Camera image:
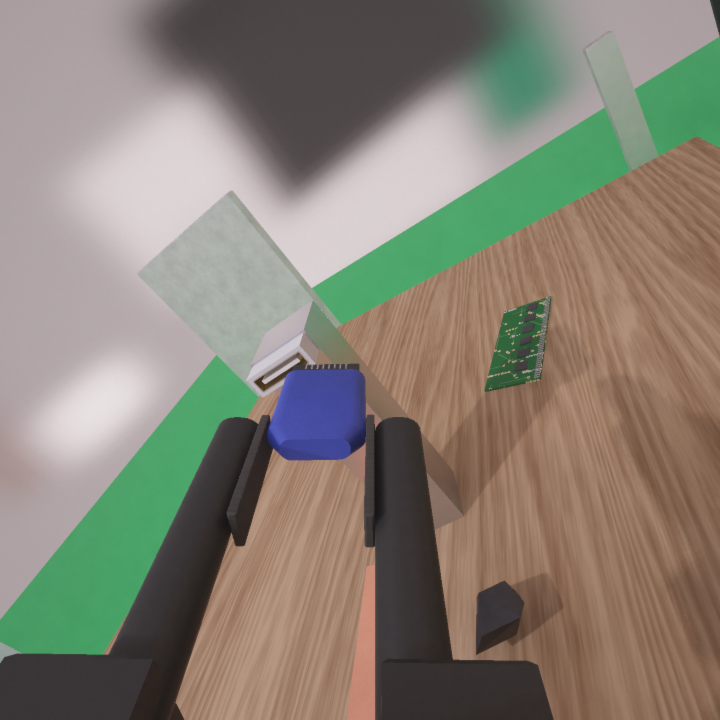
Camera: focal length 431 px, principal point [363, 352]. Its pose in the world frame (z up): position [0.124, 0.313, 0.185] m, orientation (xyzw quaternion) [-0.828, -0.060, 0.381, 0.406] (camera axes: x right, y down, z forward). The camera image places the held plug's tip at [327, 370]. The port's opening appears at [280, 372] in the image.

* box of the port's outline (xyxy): [253, 351, 308, 391]
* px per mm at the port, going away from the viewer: 2.0
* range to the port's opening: 18.2 cm
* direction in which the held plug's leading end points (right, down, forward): [-0.01, -0.42, 0.91]
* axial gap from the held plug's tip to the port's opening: 14 mm
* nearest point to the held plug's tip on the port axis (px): [273, 391]
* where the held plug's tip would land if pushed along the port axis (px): [330, 352]
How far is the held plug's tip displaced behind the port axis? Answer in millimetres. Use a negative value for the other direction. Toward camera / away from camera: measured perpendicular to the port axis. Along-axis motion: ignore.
-15
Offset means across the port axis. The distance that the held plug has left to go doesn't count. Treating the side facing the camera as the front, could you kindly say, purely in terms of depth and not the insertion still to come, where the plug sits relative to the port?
In front of it
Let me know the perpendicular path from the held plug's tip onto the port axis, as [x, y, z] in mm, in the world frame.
[-19.6, -11.0, 4.5]
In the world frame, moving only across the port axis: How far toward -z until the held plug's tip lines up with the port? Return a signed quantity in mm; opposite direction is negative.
-4
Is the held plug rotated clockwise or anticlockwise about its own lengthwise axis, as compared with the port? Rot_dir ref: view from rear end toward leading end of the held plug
clockwise
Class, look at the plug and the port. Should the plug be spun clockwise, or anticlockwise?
anticlockwise
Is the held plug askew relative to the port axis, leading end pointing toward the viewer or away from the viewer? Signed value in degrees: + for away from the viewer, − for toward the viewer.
4
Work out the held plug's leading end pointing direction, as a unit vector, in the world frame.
[-0.53, 0.85, -0.04]
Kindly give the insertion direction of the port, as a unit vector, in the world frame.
[-0.49, 0.87, 0.00]
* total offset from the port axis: 23 mm
